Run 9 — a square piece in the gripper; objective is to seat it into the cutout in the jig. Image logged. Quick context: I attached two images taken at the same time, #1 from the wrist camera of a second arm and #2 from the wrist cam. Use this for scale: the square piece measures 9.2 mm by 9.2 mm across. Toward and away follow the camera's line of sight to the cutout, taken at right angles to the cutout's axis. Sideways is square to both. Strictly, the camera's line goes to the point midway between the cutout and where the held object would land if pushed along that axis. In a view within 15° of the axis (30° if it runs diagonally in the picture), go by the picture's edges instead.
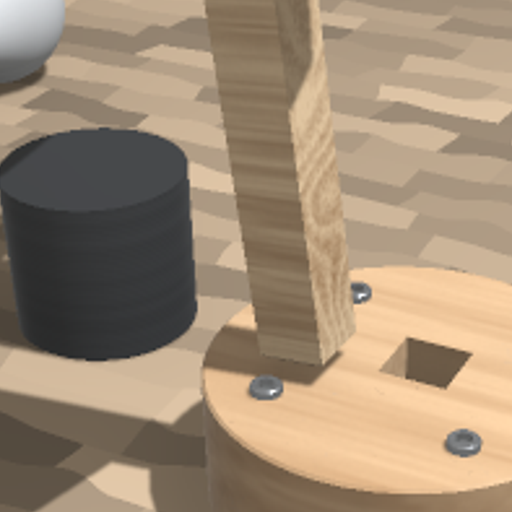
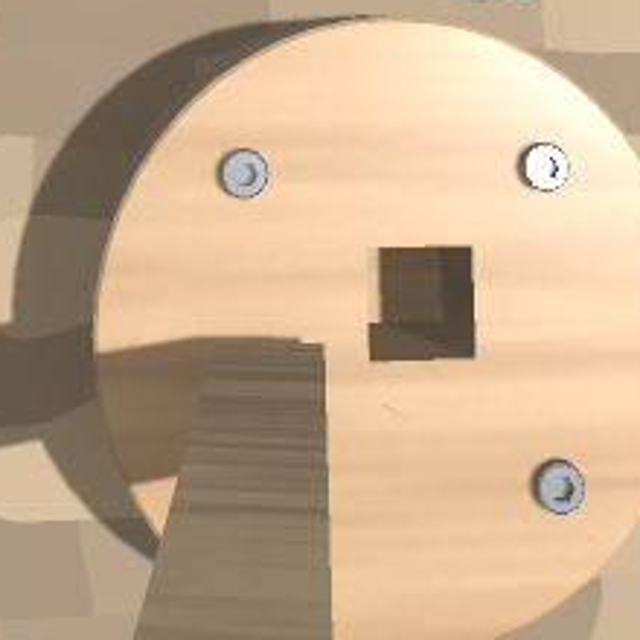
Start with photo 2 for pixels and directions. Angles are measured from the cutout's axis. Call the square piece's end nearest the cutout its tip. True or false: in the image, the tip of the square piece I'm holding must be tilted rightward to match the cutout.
False
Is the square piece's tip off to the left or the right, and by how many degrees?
The right, 6°
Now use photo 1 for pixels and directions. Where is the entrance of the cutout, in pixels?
(425, 362)
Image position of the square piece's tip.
(309, 346)
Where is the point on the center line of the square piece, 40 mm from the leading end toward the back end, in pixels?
(267, 43)
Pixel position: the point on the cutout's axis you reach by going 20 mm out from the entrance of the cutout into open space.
(432, 224)
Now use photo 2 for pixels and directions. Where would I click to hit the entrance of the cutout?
(421, 303)
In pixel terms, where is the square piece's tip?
(269, 397)
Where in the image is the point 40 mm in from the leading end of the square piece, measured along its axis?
(245, 614)
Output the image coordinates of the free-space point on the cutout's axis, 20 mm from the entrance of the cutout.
(473, 362)
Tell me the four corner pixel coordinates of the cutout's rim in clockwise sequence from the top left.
(366, 248), (472, 245), (476, 358), (369, 362)
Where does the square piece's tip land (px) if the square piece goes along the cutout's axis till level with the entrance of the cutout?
(266, 389)
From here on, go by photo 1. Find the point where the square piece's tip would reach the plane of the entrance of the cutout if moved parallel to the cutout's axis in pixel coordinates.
(309, 362)
